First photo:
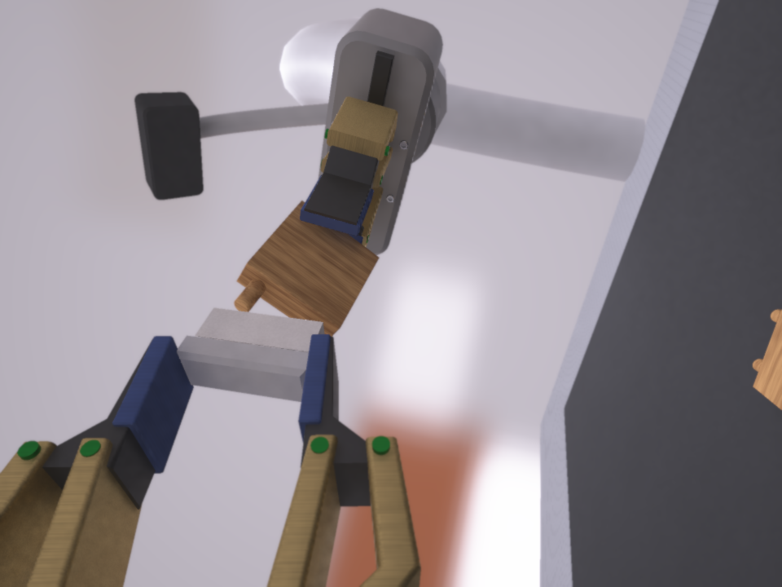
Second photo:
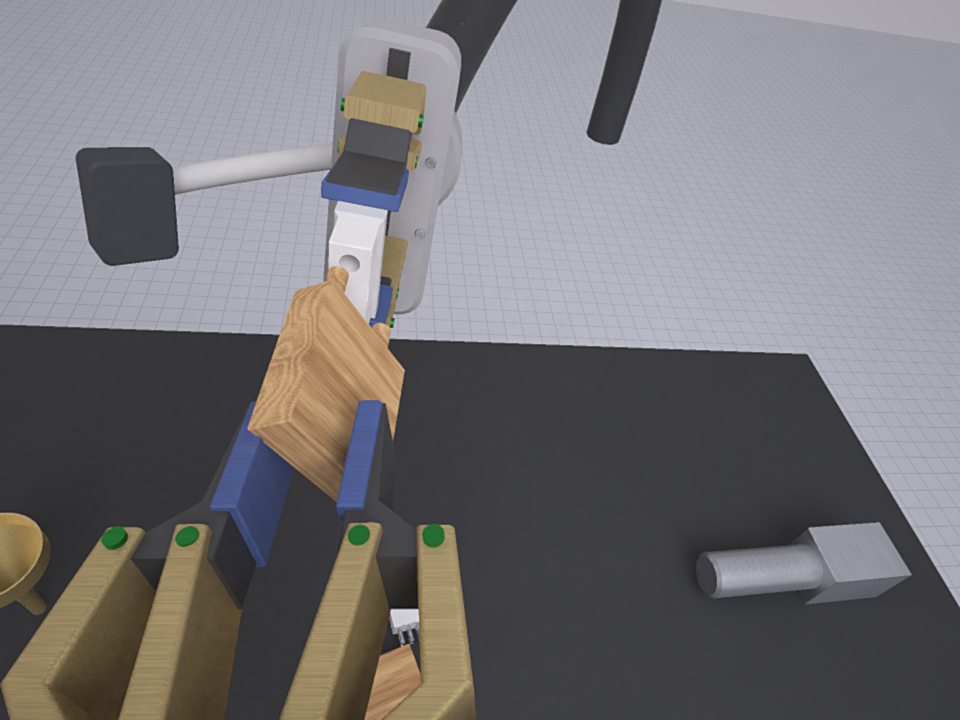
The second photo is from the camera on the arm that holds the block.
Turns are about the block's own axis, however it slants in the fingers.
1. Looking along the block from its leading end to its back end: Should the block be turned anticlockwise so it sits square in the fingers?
yes

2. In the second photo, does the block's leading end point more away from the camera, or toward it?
away

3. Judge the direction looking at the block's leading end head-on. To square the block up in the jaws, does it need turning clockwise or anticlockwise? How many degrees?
anticlockwise, 21°
